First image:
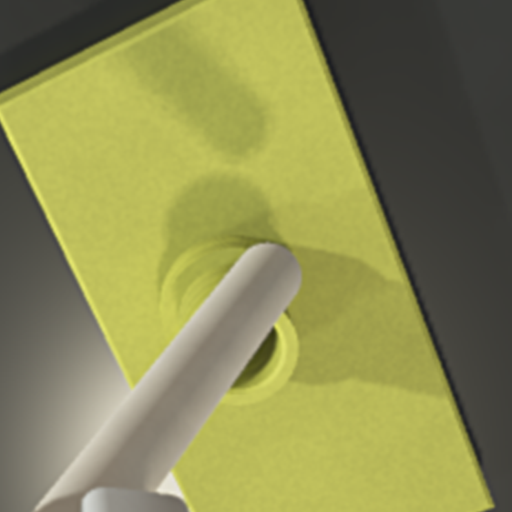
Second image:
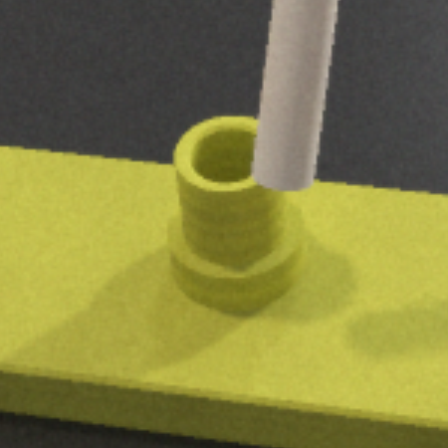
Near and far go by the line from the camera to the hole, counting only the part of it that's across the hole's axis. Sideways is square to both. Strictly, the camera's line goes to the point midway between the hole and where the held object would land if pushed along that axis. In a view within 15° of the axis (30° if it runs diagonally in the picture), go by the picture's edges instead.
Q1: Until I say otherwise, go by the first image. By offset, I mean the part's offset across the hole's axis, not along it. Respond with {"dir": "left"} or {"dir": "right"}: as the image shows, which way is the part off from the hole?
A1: {"dir": "right"}
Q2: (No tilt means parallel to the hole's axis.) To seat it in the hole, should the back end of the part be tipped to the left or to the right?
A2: right
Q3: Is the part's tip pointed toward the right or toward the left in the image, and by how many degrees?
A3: Toward the right, 22°
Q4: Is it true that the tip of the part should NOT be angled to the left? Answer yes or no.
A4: no
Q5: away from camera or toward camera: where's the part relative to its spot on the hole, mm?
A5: toward camera, 9.0 mm
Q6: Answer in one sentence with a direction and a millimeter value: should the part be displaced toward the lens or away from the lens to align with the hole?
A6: It should be displaced 9.0 mm away from the lens.
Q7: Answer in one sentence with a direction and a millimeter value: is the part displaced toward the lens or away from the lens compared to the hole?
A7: It is displaced 9.0 mm toward the lens.
